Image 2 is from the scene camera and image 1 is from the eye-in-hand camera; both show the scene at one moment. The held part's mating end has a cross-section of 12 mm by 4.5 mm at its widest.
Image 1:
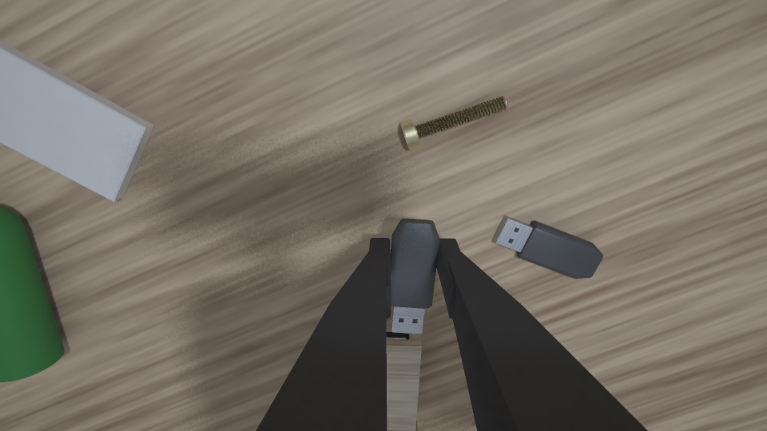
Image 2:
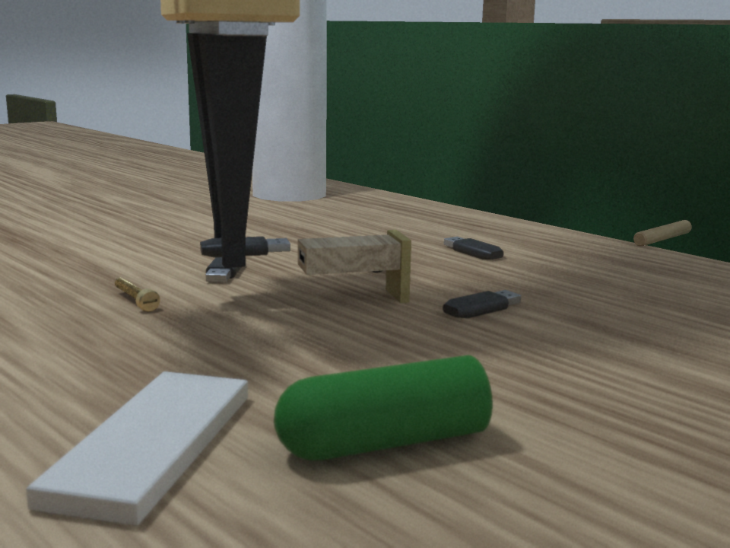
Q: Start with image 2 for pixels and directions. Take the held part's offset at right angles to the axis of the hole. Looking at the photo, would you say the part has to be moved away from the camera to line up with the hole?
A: No
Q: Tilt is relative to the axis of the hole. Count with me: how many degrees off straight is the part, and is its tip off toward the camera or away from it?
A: 2 degrees, toward the camera.
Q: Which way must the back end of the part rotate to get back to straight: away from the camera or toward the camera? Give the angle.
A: Toward the camera, 2°
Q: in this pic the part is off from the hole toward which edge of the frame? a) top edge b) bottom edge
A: a
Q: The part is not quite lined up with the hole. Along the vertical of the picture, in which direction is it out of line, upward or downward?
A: Upward
